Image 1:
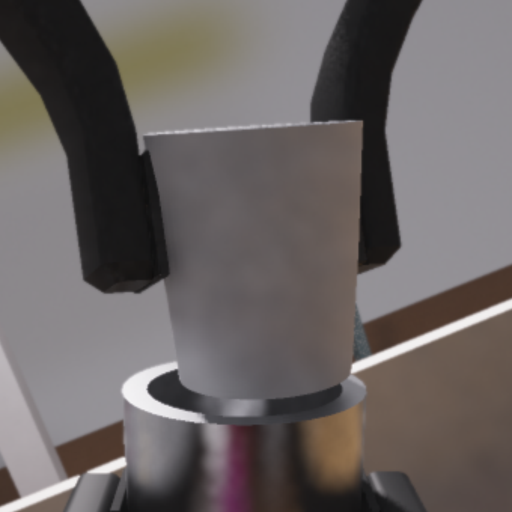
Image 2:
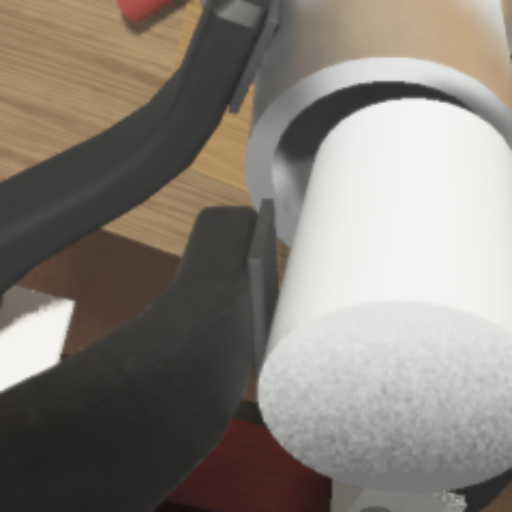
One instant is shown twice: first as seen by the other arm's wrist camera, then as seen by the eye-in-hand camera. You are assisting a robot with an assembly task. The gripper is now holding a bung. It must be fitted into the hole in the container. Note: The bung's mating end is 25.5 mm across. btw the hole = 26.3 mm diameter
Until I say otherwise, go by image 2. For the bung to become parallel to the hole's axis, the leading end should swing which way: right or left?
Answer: left
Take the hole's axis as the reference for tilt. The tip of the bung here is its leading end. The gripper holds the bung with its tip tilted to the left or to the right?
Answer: The tip is tilted to the right.
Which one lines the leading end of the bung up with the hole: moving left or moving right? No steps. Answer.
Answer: left
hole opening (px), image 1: (244, 385)
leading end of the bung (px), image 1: (265, 371)
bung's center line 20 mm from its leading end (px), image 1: (257, 222)
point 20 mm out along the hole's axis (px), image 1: (244, 235)
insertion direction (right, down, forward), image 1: [0.00, 0.96, 0.29]
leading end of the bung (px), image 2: (415, 181)
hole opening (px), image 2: (386, 173)
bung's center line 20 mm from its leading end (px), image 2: (408, 311)
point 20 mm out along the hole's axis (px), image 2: (390, 300)
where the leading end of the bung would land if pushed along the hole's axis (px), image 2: (414, 172)
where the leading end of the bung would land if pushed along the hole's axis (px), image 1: (265, 383)
